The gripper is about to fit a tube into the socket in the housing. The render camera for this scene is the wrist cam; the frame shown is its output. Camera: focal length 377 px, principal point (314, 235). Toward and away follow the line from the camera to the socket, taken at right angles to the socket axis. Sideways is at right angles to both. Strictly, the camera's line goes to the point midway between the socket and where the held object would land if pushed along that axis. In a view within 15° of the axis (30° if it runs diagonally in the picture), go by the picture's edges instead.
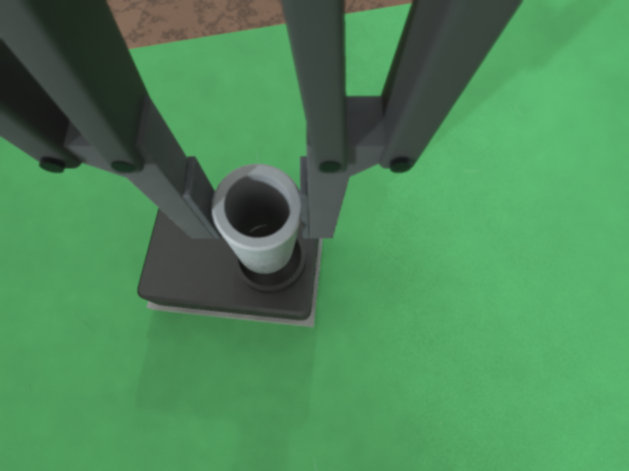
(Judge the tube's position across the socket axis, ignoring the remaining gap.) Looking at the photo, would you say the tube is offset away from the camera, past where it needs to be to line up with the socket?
Yes
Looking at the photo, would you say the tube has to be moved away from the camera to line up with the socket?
No
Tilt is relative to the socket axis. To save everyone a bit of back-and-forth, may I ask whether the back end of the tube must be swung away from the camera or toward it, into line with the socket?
Away
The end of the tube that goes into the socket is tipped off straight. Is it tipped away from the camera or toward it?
away
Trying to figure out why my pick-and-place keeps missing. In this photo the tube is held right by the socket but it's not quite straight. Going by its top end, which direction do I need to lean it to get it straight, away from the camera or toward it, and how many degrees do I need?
Away from the camera, 9°
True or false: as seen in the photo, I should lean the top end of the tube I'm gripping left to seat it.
True
